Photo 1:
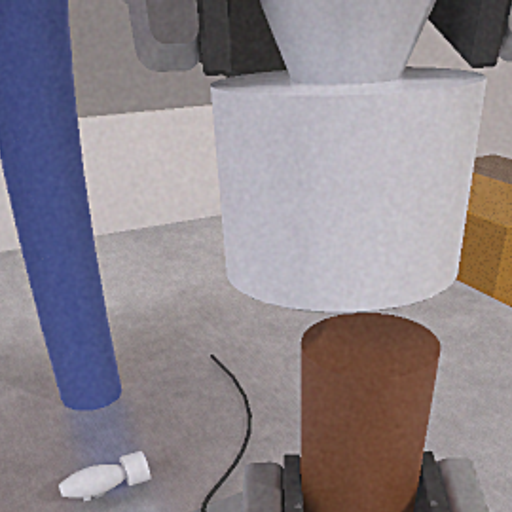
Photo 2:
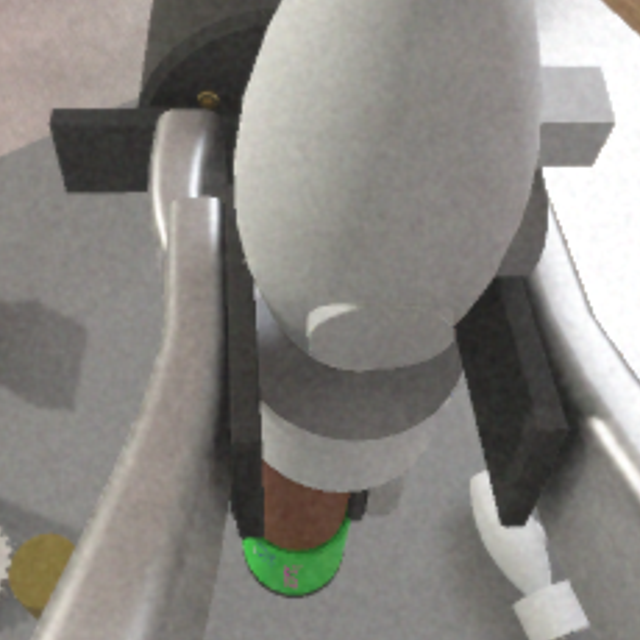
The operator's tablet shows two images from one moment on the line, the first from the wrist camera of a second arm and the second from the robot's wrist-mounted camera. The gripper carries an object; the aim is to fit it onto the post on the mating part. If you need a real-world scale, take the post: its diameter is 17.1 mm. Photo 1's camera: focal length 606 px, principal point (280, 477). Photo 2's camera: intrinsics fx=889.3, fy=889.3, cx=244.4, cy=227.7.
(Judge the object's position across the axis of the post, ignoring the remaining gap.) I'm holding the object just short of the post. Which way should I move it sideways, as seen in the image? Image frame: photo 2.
Left.
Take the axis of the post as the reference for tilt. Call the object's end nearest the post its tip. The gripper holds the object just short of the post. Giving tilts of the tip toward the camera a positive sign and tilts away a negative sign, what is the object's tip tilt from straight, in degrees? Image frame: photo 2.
-2°
